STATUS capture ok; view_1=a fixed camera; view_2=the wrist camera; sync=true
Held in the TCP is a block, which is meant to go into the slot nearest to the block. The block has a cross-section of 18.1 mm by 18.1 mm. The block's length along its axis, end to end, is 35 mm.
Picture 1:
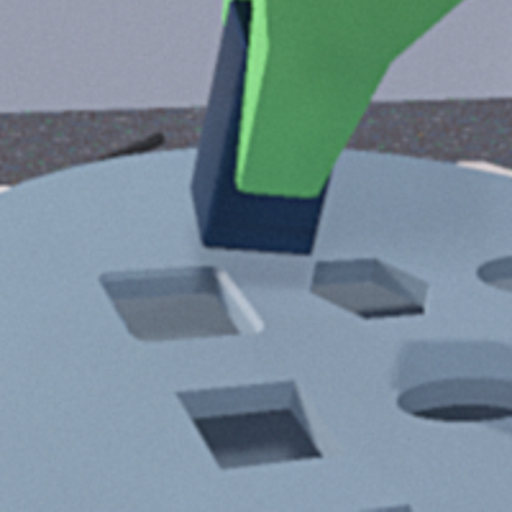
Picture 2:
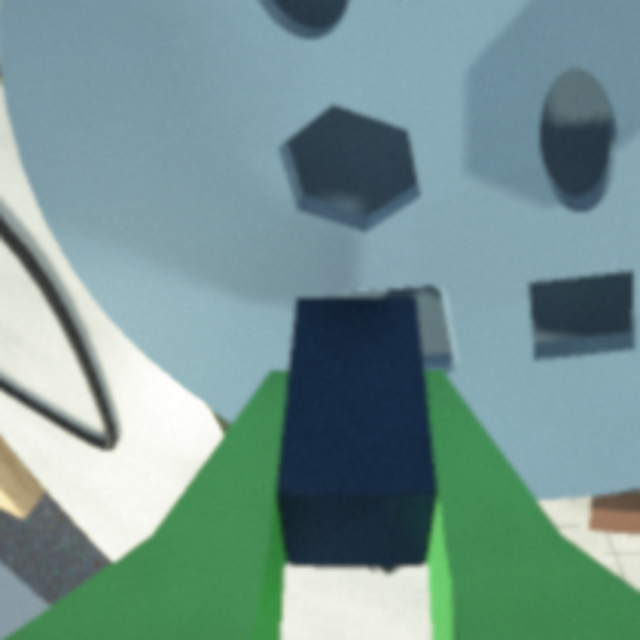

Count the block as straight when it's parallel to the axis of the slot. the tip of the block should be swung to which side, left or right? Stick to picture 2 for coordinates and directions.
right

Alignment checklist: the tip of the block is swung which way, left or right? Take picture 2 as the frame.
left

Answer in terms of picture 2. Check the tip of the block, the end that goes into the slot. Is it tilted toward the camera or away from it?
Away from it

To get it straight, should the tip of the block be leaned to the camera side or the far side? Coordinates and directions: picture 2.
Lean it 3° to the camera side.

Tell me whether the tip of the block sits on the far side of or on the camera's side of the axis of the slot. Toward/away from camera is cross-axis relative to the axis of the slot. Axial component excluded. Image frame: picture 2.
Camera's side

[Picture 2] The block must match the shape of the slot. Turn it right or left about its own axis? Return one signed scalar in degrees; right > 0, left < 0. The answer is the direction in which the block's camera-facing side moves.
-12

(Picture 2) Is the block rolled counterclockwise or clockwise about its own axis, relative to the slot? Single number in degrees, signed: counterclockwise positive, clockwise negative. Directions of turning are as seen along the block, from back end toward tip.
-12
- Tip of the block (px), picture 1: (249, 221)
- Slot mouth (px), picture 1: (179, 301)
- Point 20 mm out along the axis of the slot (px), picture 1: (195, 186)
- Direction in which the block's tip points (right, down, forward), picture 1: [-0.20, 0.92, 0.35]
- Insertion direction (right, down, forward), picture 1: [-0.14, 0.96, 0.23]
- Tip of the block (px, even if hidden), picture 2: (356, 339)
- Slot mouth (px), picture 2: (391, 335)
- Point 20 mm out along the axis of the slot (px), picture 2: (379, 422)
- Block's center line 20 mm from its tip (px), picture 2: (356, 438)
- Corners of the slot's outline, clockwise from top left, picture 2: (323, 297), (439, 288), (454, 369), (349, 376)
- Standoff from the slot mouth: 12.2 mm
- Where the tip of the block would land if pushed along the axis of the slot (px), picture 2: (365, 289)
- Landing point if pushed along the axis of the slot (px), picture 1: (239, 289)
